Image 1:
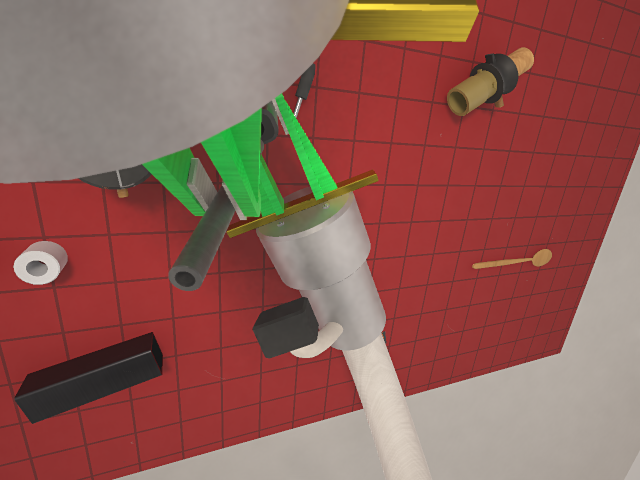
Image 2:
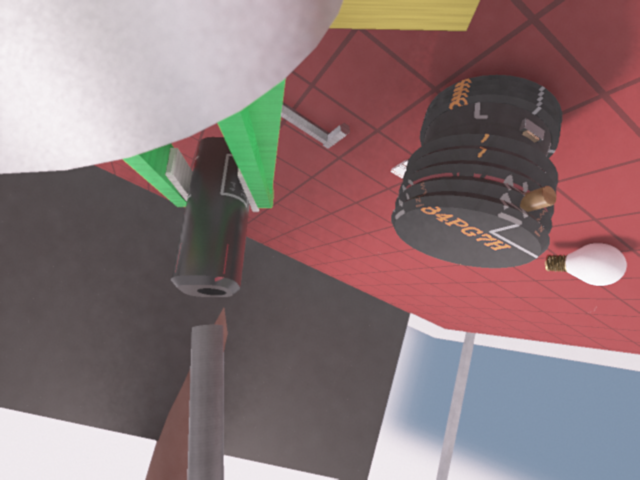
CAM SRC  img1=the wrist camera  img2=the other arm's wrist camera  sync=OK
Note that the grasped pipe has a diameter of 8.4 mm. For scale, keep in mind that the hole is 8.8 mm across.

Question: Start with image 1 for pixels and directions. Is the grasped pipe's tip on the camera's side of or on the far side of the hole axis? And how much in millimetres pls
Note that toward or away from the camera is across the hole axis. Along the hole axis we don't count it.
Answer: 5.1 mm to the far side
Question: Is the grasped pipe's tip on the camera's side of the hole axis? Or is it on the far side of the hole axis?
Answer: far side
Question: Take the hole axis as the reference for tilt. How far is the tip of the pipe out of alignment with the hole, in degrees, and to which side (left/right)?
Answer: 7 degrees, right
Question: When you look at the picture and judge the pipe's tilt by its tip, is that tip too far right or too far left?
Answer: The tip is too far right.
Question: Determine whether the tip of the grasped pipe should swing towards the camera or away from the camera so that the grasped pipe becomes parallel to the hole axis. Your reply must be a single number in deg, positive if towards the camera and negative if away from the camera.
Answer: -2
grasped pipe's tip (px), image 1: (256, 145)
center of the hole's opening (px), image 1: (255, 129)
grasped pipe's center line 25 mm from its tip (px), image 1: (246, 162)
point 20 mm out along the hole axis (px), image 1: (254, 140)
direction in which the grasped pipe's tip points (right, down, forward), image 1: [0.01, -0.55, 0.84]
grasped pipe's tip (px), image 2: (207, 327)
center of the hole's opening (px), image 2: (211, 292)
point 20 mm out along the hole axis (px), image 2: (201, 361)
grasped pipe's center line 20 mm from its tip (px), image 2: (206, 406)
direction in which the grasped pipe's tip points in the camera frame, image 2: [-0.11, -0.93, 0.36]
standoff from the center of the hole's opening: 11.3 mm
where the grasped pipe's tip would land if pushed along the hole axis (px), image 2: (213, 287)
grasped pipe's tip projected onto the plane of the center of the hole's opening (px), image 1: (256, 139)
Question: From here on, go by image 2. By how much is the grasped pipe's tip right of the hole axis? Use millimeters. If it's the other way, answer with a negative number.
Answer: 0.3
